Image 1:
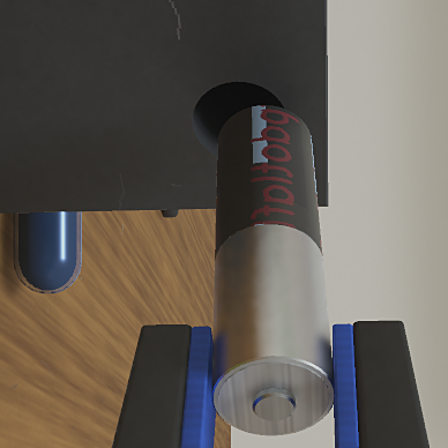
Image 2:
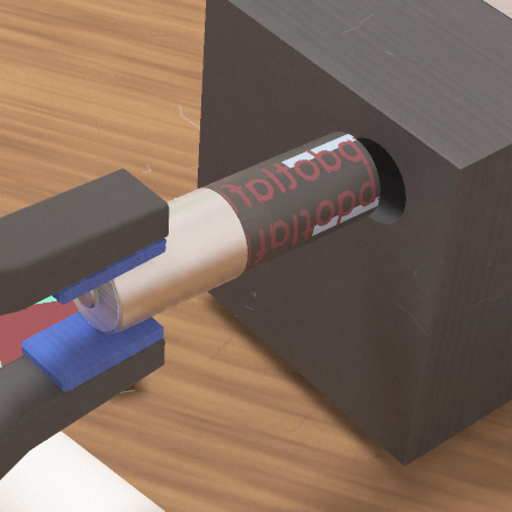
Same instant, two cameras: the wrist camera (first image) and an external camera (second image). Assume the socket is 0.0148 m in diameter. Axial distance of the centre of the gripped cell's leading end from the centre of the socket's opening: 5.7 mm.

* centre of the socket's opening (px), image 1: (240, 123)
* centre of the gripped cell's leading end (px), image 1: (264, 143)
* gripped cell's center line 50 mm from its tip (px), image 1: (273, 400)
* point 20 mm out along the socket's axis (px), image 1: (234, 204)
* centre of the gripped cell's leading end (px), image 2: (350, 174)
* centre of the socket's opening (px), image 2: (373, 181)
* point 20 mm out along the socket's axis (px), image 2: (279, 227)
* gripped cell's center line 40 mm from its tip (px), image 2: (147, 264)
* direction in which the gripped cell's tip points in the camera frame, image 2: [0.75, -0.38, 0.54]
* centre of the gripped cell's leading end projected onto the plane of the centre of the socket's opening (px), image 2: (376, 161)
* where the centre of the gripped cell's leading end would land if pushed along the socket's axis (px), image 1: (265, 122)
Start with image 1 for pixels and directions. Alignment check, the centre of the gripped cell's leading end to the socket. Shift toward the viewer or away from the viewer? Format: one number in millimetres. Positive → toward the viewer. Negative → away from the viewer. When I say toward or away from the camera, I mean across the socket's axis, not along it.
-0.4
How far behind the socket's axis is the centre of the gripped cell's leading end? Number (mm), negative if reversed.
-0.4
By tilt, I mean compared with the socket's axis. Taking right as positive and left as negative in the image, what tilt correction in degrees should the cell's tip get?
3°
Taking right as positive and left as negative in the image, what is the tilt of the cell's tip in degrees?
-3°
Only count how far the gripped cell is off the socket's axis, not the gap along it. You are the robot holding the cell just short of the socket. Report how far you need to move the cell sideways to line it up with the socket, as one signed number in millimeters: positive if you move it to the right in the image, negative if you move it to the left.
-3.9 mm
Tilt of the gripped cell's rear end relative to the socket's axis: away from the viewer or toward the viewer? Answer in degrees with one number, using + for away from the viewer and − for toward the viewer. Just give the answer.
0
